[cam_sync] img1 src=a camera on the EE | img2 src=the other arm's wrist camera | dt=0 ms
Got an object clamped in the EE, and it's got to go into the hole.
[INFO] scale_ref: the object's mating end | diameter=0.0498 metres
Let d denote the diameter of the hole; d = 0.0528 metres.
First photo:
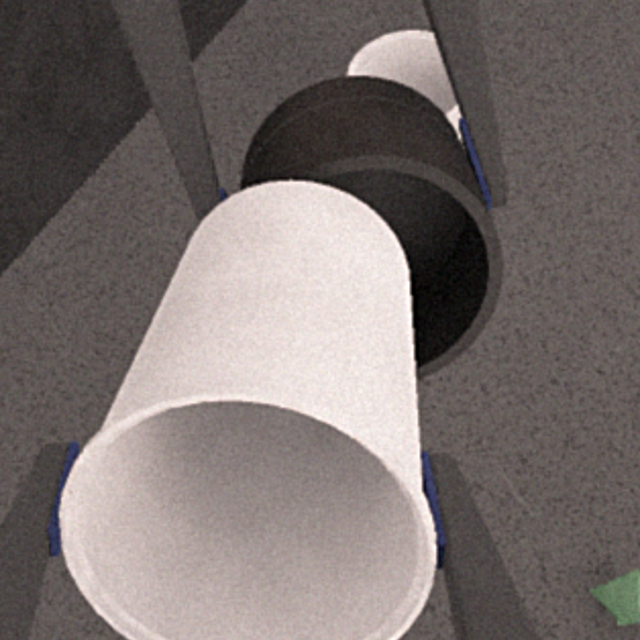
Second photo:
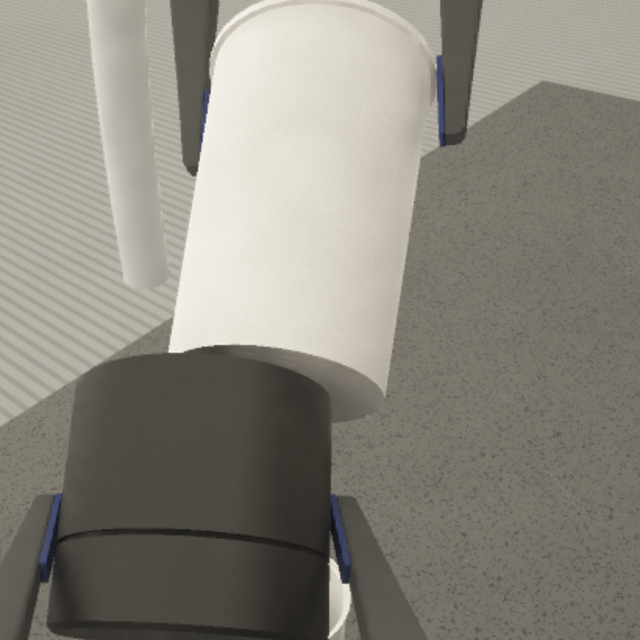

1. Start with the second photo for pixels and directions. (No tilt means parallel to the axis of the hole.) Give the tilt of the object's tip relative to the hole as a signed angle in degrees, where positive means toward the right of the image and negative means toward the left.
-6°
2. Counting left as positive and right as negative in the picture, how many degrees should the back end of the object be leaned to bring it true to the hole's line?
6°
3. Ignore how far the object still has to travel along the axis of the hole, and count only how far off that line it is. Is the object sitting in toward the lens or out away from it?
in
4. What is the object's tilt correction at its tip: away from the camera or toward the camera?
The tip needs 2° toward the camera.
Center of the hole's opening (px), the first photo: [368, 280]
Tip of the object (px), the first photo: [294, 286]
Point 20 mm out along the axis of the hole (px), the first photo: [375, 326]
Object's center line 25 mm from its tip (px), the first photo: [283, 345]
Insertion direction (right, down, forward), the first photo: [0.03, -0.52, 0.85]
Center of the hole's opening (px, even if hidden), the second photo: [203, 402]
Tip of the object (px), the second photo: [273, 388]
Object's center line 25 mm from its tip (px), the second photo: [289, 289]
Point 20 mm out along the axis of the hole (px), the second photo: [209, 323]
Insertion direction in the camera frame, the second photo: [-0.06, 0.94, -0.34]
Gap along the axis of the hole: 2.9 mm
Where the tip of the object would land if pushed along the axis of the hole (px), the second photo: [273, 400]
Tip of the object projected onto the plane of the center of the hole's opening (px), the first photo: [294, 279]
